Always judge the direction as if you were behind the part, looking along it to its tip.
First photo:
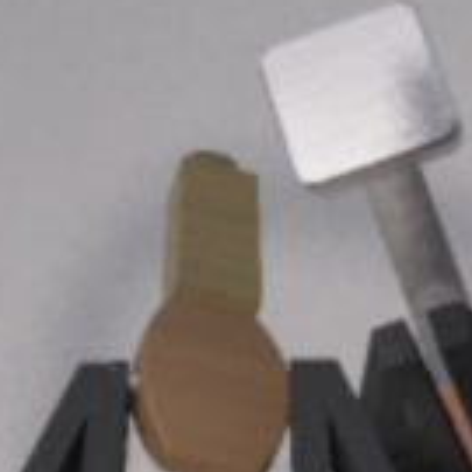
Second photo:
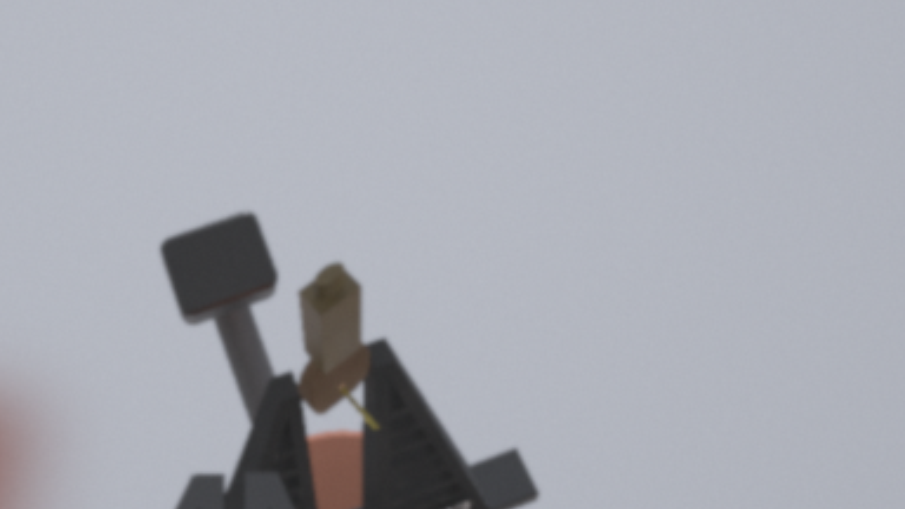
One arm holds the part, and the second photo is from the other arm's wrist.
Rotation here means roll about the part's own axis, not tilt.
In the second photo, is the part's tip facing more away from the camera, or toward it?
toward
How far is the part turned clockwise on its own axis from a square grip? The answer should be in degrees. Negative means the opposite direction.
18
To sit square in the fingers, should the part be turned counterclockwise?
yes
